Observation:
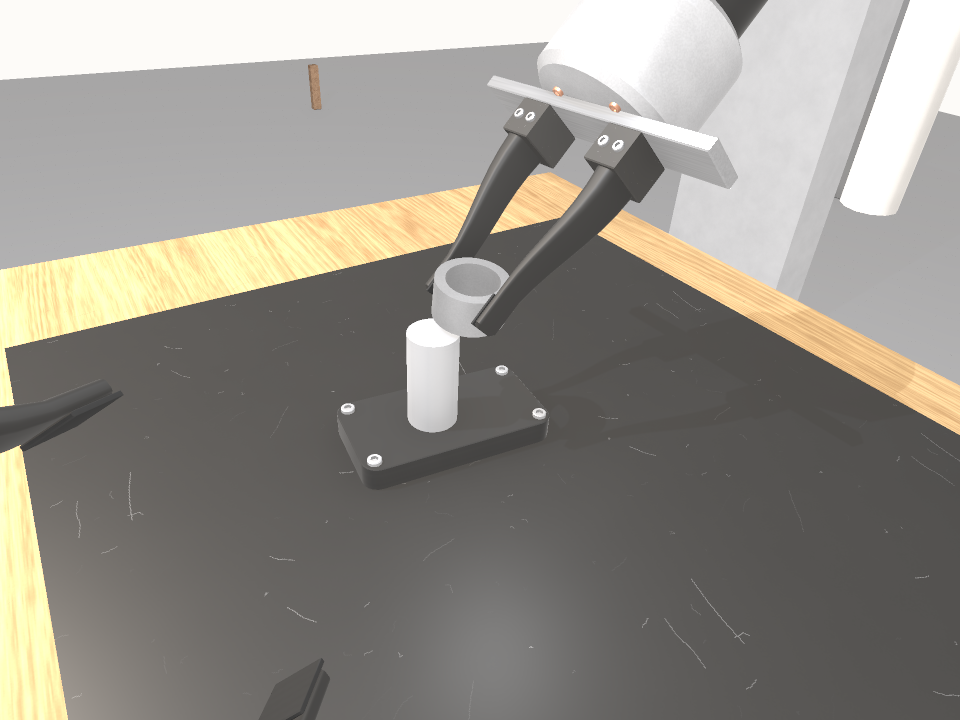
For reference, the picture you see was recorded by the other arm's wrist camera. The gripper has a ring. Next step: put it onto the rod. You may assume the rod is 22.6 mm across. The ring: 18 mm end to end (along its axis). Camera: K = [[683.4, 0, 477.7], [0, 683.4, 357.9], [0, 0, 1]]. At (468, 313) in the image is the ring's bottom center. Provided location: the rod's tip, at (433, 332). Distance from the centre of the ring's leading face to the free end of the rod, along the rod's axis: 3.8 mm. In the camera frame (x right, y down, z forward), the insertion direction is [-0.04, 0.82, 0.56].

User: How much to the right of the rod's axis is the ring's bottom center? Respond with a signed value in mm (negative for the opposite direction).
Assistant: 14.8
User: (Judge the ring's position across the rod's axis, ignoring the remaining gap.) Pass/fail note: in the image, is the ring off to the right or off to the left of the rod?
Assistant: Off to the right
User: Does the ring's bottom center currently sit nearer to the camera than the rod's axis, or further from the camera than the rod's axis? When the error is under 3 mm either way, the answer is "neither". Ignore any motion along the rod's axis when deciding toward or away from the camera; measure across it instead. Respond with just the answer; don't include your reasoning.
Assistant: Further
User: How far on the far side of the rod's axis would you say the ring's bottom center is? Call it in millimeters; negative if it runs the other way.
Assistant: 9.8
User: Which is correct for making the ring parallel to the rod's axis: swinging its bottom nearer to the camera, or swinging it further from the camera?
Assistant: Nearer
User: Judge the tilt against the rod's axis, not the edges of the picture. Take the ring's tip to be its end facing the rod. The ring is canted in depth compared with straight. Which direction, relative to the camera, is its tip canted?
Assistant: Away from the camera
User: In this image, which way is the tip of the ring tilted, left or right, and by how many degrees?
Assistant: Left, 4 degrees
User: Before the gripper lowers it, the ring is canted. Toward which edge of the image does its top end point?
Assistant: Right
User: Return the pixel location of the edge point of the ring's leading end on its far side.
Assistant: (468, 291)
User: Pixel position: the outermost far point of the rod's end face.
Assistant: (434, 318)
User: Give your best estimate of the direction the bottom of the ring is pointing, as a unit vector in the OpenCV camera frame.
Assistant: [-0.11, 0.74, 0.66]
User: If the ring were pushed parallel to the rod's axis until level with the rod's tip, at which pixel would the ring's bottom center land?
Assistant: (468, 321)
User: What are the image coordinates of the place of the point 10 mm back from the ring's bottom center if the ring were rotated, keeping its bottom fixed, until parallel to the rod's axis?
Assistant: (469, 293)
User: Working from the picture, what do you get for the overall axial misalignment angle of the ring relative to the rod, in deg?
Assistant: 9
